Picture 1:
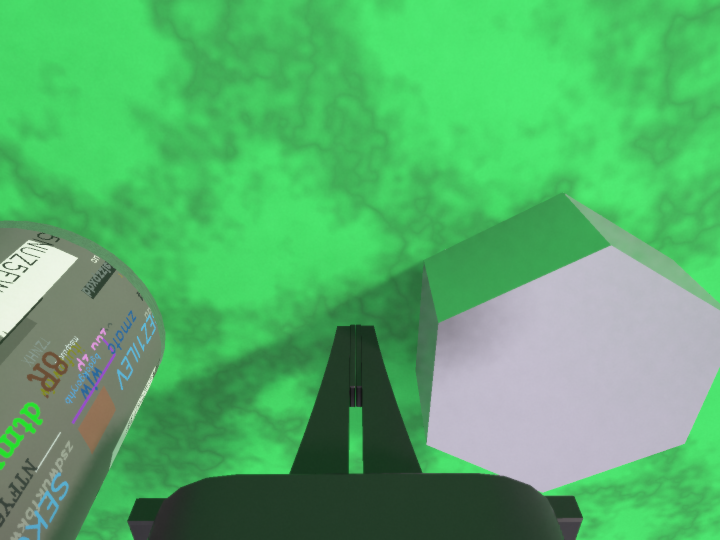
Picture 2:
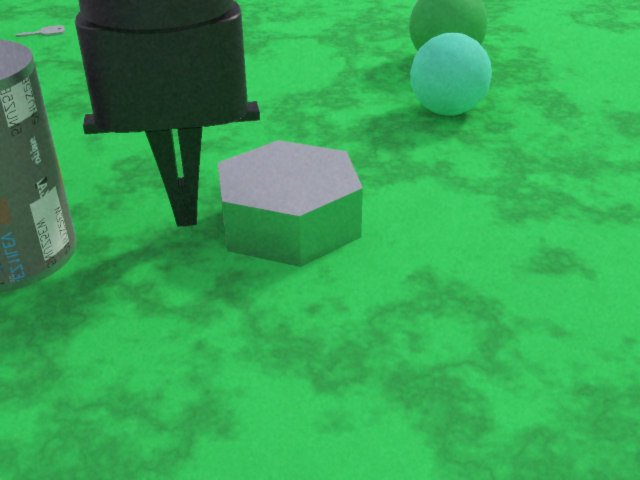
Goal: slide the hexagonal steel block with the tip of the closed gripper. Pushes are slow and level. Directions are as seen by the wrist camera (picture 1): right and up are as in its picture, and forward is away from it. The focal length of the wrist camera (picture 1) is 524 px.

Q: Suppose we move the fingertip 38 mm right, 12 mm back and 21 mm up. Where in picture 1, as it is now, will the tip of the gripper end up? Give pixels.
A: [484, 265]

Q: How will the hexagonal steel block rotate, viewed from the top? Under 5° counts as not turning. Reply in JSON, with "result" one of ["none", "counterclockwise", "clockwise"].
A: {"result": "clockwise"}

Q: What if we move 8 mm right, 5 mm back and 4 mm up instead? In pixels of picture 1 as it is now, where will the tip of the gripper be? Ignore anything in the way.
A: [380, 324]
